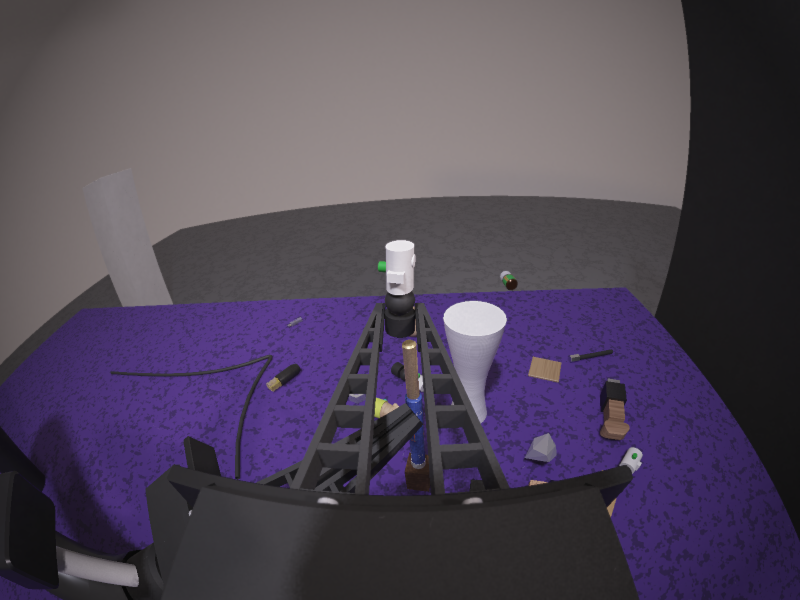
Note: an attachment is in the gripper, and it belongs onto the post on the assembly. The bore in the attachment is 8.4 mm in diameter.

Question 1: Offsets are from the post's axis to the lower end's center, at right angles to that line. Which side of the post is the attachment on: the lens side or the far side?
the far side
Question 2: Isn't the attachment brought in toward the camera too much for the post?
No
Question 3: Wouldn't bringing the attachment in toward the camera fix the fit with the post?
Yes
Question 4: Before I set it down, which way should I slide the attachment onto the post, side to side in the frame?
Right
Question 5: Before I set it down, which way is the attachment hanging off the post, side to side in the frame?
Left
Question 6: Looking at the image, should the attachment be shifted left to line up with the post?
No
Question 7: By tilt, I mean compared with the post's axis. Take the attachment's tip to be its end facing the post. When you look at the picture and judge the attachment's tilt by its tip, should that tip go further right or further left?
The tip should go further right.
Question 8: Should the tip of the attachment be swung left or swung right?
It should be swung right.
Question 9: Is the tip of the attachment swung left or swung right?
It's swung left.
